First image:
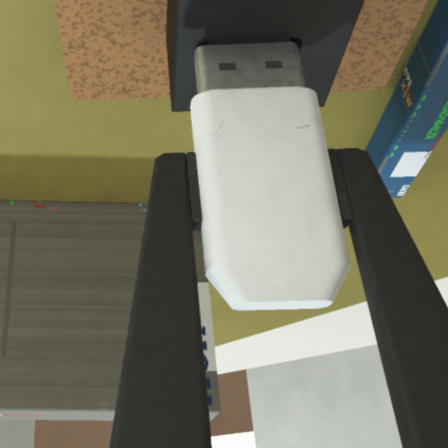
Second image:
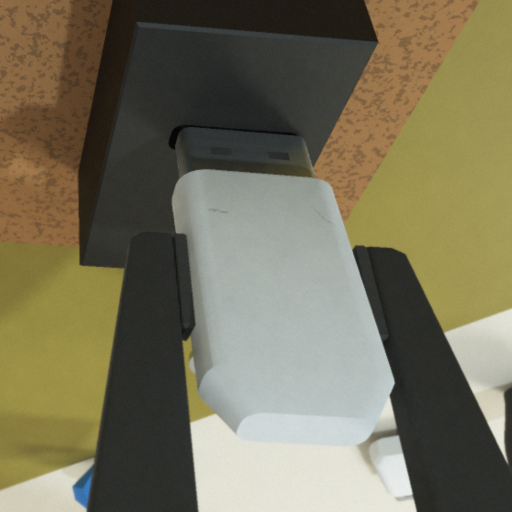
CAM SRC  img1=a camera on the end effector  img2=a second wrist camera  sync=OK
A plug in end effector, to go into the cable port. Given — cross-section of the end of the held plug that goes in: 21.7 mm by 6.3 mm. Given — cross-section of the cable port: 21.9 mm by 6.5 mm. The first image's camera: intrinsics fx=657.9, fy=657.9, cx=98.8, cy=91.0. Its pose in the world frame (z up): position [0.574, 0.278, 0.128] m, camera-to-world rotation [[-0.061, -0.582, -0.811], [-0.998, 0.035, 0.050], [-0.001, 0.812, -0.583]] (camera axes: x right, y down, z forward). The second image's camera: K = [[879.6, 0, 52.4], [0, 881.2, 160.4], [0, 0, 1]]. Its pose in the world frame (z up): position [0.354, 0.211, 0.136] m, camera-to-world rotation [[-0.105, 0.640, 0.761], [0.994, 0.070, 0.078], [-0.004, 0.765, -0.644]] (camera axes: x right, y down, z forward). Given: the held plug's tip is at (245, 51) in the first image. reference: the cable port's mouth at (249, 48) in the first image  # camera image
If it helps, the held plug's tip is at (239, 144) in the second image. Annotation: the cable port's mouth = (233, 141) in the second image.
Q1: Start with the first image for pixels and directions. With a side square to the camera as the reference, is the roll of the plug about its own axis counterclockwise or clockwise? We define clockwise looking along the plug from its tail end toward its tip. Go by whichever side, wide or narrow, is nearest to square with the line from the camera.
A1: Clockwise
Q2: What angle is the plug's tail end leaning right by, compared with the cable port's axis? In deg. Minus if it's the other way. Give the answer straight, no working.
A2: -1
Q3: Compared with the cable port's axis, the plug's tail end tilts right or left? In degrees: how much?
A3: Left, 1°
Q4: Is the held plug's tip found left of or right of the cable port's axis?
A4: Left
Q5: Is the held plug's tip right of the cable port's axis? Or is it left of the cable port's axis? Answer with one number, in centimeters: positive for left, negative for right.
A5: 0.10
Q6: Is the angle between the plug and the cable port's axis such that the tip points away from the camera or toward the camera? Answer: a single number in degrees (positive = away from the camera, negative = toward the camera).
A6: -6
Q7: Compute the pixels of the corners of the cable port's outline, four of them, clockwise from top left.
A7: (199, 41), (303, 37), (298, 56), (197, 60)
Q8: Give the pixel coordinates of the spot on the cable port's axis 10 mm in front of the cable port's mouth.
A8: (255, 86)
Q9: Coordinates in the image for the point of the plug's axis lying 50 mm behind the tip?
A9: (279, 288)
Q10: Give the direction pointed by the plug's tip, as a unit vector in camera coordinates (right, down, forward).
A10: [-0.01, -0.87, 0.49]
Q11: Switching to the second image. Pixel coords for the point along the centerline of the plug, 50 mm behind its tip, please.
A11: (300, 408)
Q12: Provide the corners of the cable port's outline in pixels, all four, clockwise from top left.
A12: (174, 123), (302, 133), (290, 158), (166, 149)
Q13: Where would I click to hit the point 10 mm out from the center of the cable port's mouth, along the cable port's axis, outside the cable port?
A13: (241, 188)
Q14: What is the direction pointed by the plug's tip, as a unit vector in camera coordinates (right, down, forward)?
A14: [0.00, -0.69, 0.72]
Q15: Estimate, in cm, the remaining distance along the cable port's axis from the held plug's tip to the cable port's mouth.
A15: 0.05 cm
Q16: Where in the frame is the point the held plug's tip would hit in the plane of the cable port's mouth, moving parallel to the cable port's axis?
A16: (239, 141)
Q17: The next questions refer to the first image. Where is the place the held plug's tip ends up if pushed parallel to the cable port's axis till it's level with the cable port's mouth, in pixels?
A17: (244, 49)
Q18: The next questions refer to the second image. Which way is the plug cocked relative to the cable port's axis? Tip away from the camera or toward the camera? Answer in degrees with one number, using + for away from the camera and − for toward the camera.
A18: 6
